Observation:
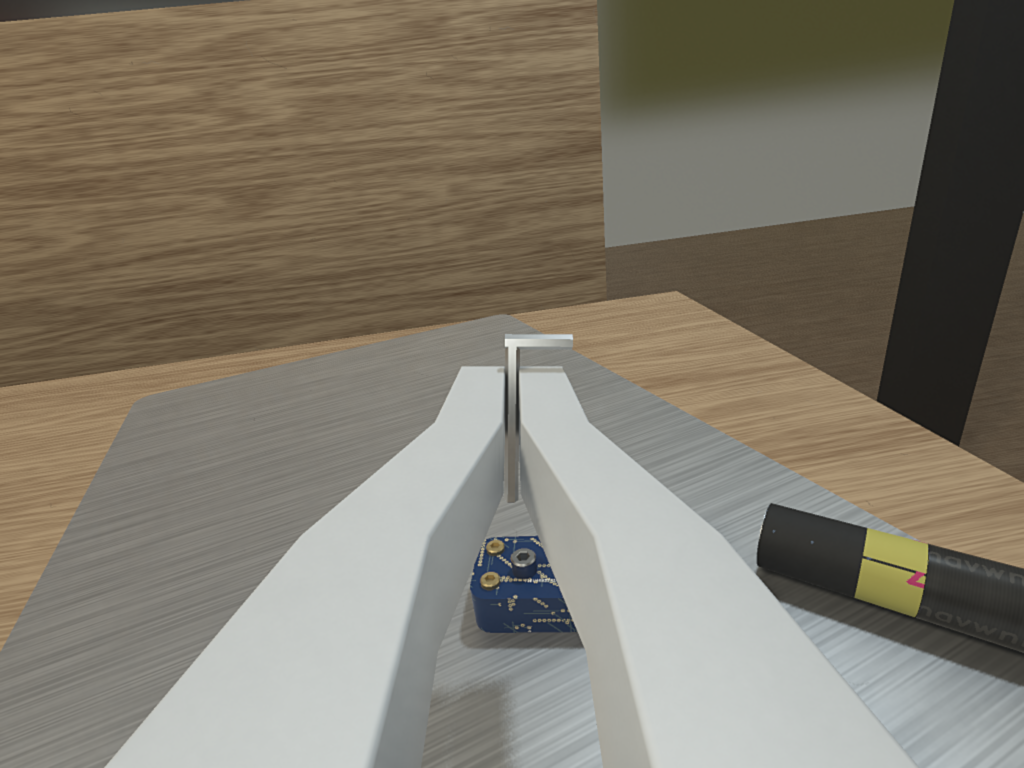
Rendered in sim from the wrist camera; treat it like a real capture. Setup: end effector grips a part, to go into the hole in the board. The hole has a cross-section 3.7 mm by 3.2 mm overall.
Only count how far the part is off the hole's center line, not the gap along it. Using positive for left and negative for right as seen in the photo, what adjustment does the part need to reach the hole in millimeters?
-1 mm

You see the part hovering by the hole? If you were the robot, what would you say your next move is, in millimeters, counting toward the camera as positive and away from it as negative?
-9 mm

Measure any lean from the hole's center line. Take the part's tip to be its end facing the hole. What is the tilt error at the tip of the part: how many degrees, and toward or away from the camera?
11.8° toward the camera

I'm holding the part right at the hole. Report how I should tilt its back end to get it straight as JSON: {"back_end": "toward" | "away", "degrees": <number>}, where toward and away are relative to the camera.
{"back_end": "toward", "degrees": 11.8}

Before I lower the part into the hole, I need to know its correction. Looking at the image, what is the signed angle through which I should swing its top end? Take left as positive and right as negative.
7.2°

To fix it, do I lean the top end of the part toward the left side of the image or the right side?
Left side

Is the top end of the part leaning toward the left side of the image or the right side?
Right side
